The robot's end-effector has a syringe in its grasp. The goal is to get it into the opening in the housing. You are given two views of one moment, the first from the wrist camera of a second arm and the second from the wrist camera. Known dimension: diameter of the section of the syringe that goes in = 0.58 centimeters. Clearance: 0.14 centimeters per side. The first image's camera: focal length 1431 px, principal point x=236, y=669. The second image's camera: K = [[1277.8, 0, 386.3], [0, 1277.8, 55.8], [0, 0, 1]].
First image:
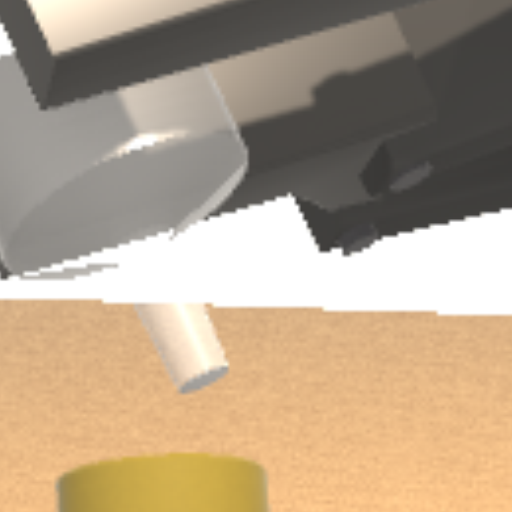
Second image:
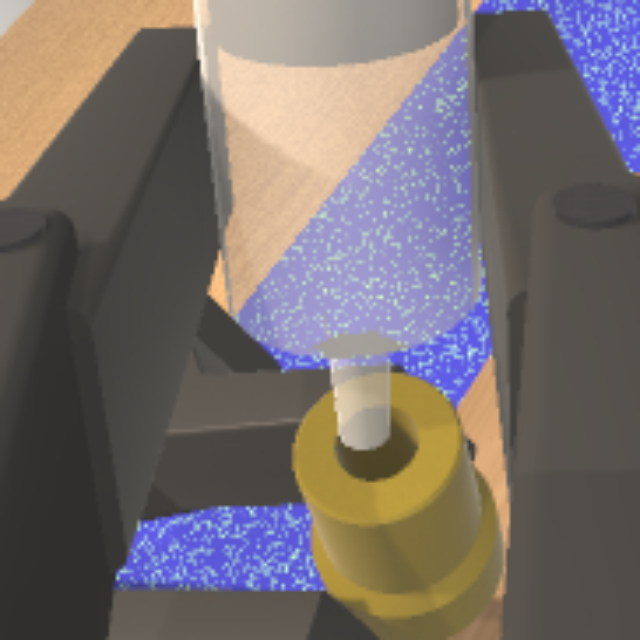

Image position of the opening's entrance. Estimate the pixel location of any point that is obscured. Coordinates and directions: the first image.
x=161, y=473
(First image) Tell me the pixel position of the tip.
x=204, y=379
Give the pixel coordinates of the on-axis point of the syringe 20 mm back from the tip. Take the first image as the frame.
x=105, y=165
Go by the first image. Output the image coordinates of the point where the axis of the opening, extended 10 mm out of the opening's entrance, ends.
x=153, y=353
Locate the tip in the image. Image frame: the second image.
x=365, y=434
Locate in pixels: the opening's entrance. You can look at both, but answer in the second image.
x=376, y=442
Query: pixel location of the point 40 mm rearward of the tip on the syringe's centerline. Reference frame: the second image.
x=334, y=25
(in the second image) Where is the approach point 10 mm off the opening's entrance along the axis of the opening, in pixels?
x=357, y=382
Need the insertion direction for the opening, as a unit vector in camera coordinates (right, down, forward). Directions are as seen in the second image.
[0.18, 0.75, 0.63]
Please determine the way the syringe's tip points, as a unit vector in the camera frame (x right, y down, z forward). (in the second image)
[0.06, 0.94, 0.34]
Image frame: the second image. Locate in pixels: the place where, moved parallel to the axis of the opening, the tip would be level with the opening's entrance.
x=380, y=480
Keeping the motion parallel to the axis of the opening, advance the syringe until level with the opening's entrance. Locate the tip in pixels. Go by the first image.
x=210, y=474
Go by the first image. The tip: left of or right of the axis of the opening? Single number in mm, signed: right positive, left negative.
4.0
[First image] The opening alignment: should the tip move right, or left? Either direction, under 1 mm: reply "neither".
Left
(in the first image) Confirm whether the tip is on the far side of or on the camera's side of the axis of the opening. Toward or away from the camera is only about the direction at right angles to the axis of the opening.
Far side
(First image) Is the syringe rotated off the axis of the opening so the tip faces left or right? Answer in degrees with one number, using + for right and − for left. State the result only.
21
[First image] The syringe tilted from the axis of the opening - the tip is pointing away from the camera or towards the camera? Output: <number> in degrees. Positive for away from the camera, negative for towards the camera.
-1
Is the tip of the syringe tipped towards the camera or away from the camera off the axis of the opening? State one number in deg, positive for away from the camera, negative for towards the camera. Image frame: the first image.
-1
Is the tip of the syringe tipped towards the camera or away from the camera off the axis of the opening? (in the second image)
Towards
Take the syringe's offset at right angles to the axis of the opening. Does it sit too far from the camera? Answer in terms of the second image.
No.
